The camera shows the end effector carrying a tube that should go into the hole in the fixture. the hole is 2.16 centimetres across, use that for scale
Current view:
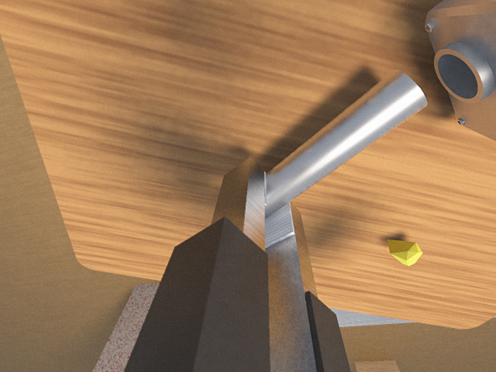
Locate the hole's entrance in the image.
(456, 77)

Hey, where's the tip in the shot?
(409, 88)

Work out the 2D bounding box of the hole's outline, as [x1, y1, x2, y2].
[437, 54, 477, 98]

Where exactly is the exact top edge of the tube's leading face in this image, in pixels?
(393, 70)

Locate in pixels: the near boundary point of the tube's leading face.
(415, 83)

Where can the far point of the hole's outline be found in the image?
(444, 83)

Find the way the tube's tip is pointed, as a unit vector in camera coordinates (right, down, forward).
[0.70, -0.58, -0.41]

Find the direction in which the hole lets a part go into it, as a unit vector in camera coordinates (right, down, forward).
[0.77, -0.51, -0.37]

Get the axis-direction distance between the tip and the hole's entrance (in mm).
15.5 mm

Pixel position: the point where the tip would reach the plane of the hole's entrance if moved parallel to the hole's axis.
(447, 63)

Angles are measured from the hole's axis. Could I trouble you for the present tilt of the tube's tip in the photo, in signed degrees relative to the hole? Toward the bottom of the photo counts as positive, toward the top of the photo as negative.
-5°

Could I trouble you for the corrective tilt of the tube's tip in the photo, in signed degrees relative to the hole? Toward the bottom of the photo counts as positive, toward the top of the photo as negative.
+5°

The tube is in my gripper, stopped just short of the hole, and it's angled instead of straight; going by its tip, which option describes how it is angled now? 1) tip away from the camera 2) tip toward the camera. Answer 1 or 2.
2
